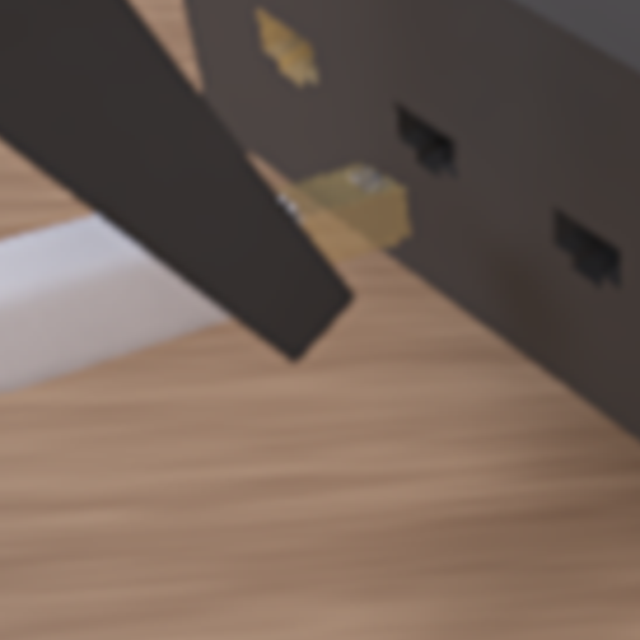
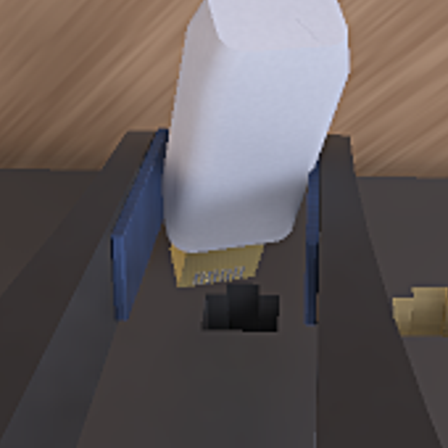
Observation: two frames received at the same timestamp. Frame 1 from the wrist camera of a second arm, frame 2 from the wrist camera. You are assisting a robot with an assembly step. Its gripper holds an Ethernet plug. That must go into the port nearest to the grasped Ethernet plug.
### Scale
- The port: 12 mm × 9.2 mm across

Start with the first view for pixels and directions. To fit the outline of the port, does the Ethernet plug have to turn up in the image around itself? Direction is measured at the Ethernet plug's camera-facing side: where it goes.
no
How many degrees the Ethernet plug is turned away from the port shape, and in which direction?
18.0° counterclockwise
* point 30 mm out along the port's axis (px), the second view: (232, 183)
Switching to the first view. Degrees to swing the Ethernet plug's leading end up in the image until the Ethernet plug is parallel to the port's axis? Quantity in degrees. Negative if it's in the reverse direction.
13.9
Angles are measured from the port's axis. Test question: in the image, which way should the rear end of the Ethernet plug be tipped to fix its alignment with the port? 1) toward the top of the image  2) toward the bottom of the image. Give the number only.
2
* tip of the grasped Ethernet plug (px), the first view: (387, 198)
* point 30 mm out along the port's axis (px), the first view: (239, 251)
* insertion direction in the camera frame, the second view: [-0.01, 0.73, 0.68]
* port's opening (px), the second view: (241, 312)
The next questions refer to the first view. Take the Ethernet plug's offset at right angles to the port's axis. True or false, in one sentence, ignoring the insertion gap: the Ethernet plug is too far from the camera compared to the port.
False, it is not too far from the camera.
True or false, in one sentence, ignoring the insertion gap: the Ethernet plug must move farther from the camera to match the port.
True, it must move farther from the camera.
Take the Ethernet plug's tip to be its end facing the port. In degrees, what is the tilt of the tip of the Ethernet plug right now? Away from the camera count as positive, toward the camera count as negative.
-2.1°
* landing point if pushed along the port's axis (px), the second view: (215, 304)
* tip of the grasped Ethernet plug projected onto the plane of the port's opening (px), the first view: (447, 161)
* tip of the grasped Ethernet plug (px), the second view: (211, 263)
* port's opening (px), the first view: (425, 139)
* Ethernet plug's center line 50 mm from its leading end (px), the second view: (269, 46)
